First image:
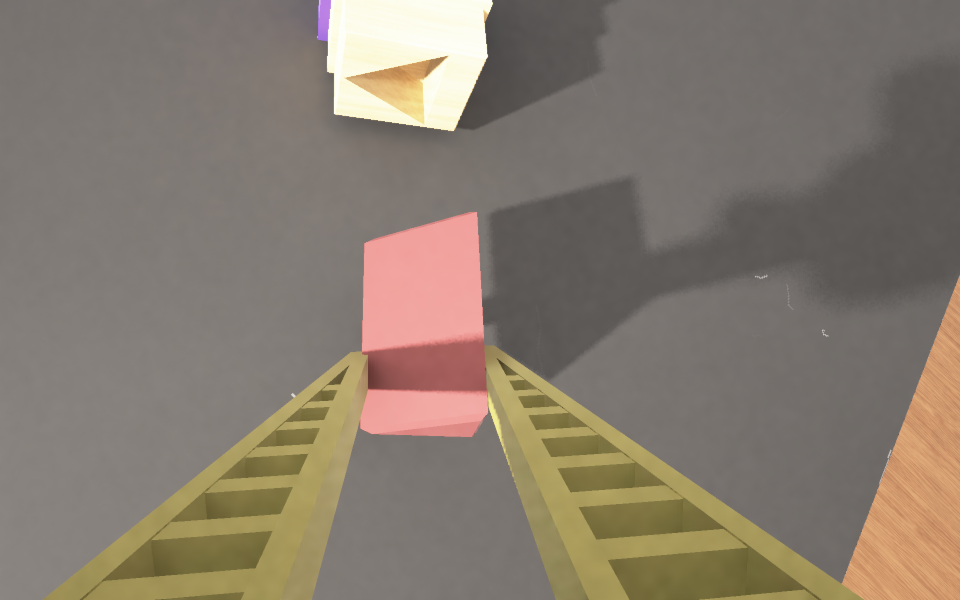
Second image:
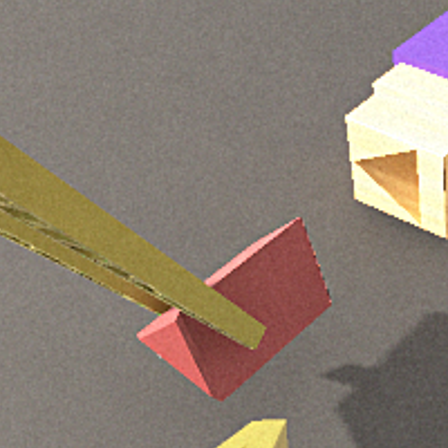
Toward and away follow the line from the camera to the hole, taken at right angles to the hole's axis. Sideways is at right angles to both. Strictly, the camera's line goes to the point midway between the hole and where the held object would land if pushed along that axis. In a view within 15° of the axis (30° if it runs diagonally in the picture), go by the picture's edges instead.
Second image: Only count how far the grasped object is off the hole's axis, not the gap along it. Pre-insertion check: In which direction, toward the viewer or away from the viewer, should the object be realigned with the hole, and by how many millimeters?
Away from the viewer, 9.1 mm
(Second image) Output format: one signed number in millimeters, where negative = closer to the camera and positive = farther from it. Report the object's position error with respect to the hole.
-9.1
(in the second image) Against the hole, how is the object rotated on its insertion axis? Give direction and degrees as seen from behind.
Anticlockwise 13°
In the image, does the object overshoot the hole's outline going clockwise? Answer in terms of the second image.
No.
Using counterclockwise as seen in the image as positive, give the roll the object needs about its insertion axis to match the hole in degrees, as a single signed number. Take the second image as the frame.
-13
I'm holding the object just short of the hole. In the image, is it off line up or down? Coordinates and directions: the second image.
up
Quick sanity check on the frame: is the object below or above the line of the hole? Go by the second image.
Above
